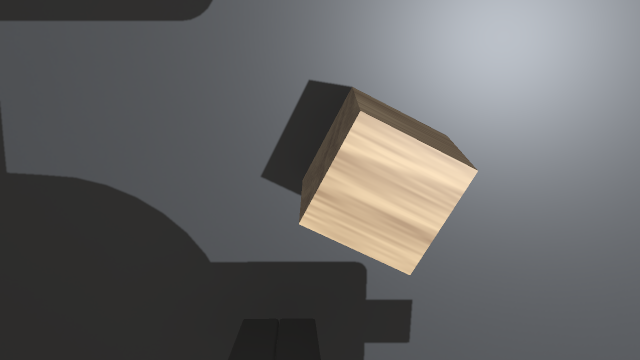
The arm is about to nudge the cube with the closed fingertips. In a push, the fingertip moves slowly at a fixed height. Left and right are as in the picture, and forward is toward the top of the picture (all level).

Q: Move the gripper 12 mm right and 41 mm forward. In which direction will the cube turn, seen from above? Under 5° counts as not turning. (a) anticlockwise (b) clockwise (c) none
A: b
